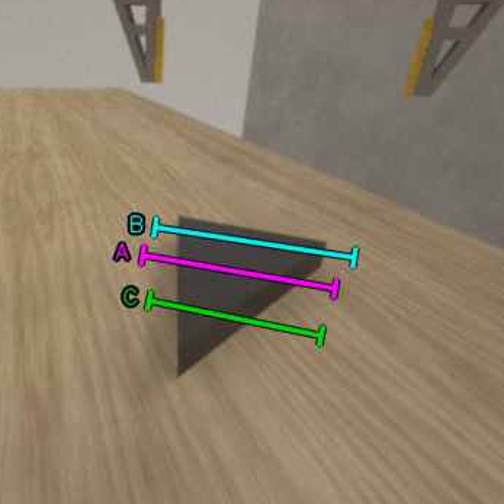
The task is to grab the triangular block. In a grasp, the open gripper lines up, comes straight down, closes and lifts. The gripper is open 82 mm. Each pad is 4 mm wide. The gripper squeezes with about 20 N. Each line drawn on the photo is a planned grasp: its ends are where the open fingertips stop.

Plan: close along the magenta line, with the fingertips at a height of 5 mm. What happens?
It's held firmly, and lifts cleanly.
